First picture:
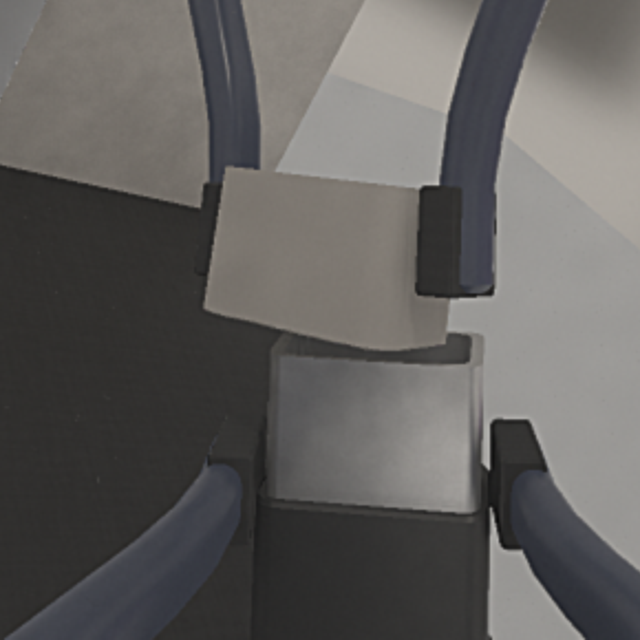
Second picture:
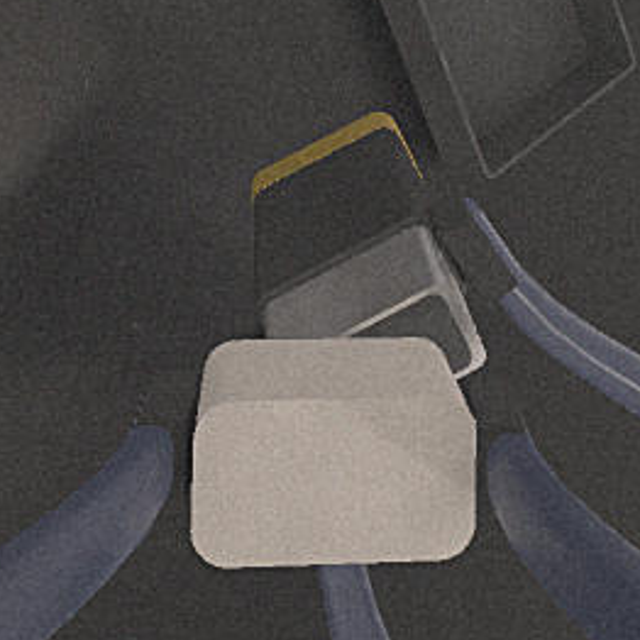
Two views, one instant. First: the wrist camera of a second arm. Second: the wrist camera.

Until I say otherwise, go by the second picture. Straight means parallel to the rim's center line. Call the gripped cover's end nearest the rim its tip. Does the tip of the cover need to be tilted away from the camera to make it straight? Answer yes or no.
no
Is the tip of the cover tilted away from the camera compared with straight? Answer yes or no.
yes
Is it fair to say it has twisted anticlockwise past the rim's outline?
No
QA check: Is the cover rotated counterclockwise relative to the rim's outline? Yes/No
No
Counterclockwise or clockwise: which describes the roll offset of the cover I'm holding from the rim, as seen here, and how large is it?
Clockwise, 29°.
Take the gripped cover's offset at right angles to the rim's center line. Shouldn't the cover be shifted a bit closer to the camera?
Yes
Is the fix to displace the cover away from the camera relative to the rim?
No
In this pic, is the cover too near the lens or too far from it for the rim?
Too far
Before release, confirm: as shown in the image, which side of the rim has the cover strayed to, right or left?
Left
